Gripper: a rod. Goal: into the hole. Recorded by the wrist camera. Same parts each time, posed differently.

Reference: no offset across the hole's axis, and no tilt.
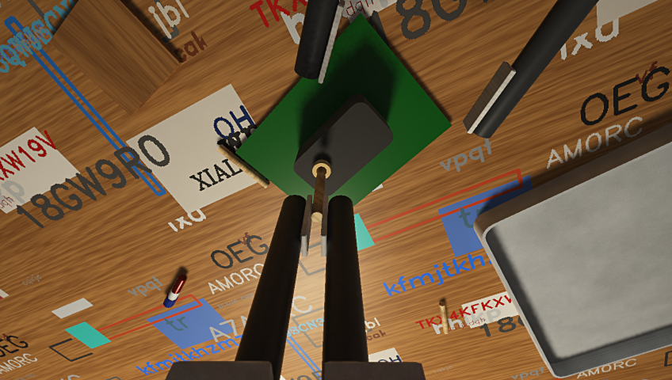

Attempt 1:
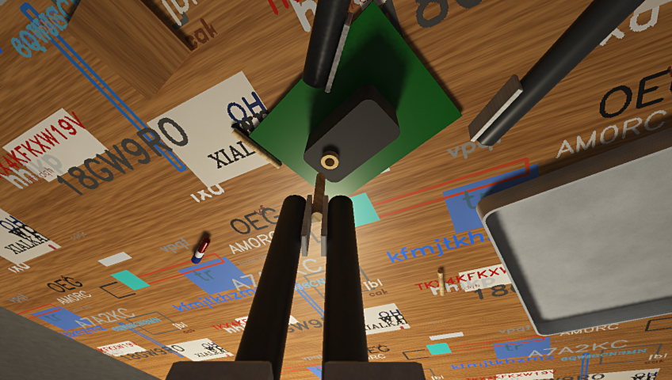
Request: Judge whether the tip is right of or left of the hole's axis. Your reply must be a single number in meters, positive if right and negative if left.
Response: -0.0041
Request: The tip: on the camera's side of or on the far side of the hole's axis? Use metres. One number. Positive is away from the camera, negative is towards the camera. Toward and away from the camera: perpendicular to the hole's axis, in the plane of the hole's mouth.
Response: -0.0020
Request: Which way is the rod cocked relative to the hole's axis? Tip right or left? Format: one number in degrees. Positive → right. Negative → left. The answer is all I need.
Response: -2
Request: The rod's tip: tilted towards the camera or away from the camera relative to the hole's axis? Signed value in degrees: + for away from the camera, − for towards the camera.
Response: 11
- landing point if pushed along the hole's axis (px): [323, 158]
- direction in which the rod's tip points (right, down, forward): [0.00, -0.48, 0.88]

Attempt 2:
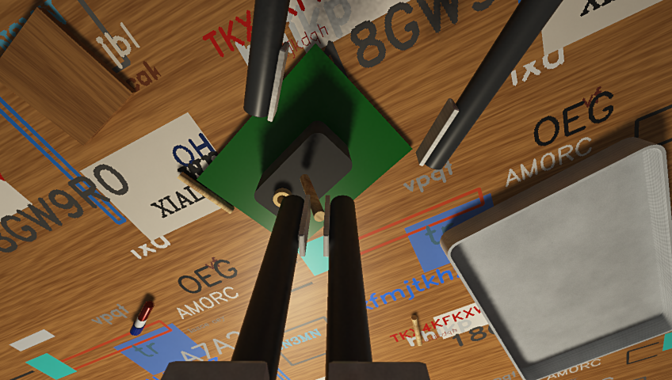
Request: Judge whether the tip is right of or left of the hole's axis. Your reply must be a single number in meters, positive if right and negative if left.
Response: 0.0115
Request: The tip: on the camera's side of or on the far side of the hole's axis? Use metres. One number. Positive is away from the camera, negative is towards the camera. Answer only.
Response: -0.0178
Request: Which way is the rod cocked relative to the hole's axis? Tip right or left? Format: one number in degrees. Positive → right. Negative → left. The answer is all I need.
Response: -11
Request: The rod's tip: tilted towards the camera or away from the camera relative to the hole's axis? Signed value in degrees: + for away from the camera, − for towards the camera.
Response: 3
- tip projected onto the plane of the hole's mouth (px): [304, 177]
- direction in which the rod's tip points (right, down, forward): [-0.26, -0.45, 0.86]

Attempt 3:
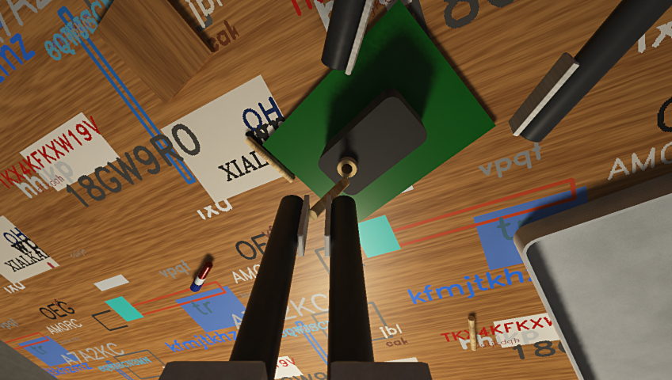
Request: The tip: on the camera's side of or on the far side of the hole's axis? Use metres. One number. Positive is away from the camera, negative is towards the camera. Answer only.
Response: 0.0070
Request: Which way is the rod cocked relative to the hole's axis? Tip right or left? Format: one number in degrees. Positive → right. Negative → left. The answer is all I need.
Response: 16
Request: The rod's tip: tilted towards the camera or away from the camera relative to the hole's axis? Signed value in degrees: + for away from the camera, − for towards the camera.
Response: 1
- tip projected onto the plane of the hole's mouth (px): [345, 179]
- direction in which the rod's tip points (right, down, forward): [0.39, -0.39, 0.83]

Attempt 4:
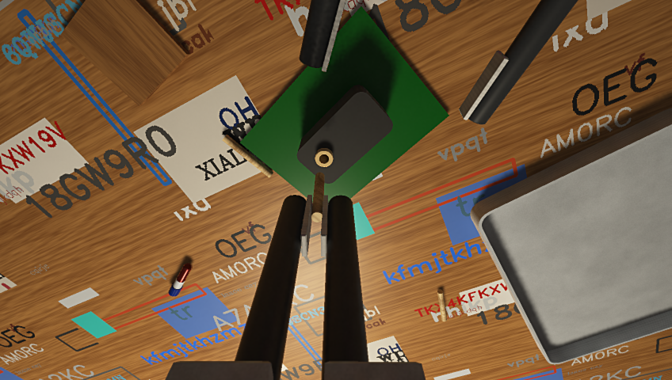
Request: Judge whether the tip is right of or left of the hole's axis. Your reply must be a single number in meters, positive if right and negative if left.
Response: -0.0017
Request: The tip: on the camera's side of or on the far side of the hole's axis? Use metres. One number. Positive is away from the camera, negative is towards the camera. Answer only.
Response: 0.0039
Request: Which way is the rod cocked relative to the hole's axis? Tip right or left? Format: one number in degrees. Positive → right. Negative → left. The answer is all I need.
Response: -1
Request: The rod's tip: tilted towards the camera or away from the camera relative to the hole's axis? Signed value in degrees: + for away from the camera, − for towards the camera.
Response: 0
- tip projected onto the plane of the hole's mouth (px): [321, 164]
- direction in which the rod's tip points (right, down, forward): [-0.02, -0.48, 0.88]

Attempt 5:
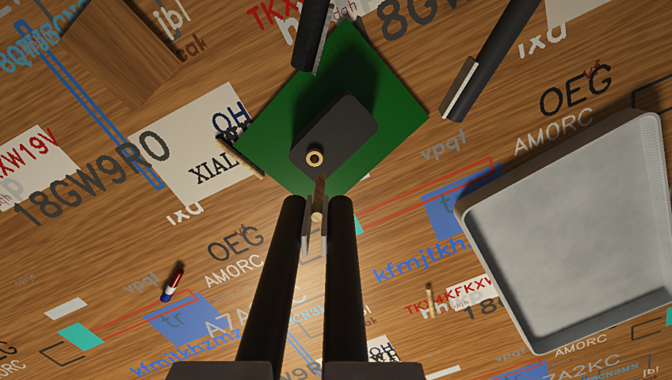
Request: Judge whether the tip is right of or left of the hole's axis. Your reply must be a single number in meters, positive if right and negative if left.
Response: 0.0042
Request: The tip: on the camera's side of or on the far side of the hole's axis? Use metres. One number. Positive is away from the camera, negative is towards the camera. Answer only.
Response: 0.0008
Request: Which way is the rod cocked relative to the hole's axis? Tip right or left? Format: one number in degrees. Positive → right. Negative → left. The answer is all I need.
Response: 3
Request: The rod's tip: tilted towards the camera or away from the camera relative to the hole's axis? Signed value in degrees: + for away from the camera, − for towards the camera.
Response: -2
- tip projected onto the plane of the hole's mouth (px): [320, 159]
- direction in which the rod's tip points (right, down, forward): [0.00, -0.48, 0.88]

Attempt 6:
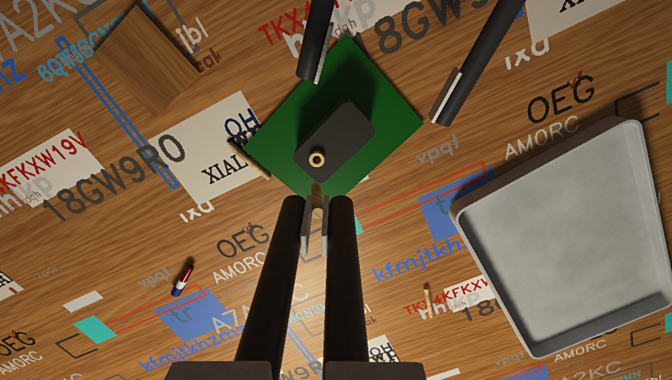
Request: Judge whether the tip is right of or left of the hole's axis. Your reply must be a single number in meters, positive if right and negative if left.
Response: 0.0008
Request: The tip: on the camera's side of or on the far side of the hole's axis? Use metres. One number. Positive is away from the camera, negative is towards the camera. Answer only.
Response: 0.0018
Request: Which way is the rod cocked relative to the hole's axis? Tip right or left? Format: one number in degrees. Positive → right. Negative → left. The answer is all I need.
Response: -2
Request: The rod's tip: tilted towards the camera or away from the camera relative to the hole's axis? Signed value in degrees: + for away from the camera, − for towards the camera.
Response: 7
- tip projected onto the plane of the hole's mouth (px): [317, 162]
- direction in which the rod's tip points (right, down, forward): [-0.09, -0.30, 0.95]

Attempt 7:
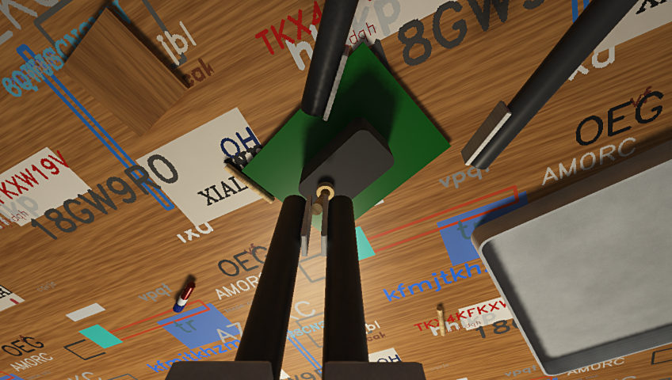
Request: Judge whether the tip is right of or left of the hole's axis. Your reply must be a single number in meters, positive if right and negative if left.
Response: -0.0010
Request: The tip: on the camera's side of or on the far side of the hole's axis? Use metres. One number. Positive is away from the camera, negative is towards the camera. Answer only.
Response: -0.0033
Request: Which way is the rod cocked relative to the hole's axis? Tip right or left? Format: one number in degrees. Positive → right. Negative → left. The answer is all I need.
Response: 4
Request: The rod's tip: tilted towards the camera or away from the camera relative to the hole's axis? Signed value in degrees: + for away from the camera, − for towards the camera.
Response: 25
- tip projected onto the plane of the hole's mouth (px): [324, 188]
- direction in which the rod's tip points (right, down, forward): [0.03, -0.09, 1.00]
